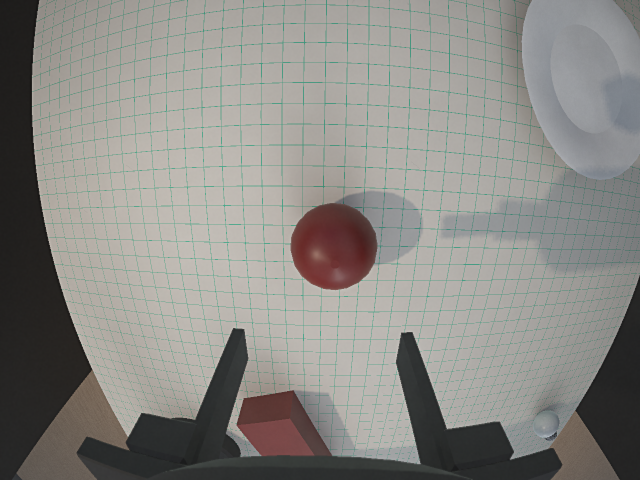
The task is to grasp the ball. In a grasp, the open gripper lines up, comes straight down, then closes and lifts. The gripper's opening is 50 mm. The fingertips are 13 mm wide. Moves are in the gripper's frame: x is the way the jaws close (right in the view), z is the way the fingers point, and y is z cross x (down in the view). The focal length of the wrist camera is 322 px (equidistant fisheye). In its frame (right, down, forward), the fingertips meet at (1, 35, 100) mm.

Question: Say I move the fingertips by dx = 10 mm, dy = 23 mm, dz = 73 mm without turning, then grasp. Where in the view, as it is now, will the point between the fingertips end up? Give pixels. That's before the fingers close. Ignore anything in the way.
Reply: (340, 298)

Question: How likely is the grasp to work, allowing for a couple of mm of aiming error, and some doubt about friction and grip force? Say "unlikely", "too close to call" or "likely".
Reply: unlikely

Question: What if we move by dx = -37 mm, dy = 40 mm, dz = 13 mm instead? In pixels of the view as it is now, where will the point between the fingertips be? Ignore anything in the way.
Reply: (236, 393)

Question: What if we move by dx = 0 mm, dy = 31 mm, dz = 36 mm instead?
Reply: (322, 349)
